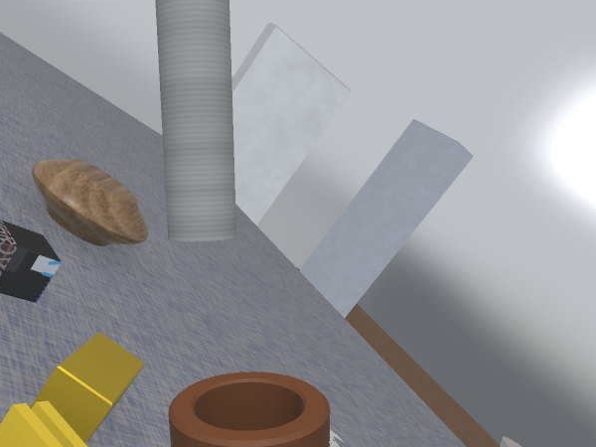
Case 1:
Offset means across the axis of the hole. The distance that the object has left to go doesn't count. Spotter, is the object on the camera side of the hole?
No
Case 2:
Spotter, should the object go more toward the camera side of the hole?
Yes
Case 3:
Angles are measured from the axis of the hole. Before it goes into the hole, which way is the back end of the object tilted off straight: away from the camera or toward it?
The back end is tilted 8° away from the camera.
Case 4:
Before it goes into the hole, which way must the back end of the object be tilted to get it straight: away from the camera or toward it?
The back end must be tilted 8° toward the camera.
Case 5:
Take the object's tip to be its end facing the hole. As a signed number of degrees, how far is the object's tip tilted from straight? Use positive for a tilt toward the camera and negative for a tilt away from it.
+8°
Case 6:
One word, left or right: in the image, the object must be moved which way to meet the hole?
right
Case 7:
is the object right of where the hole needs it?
no
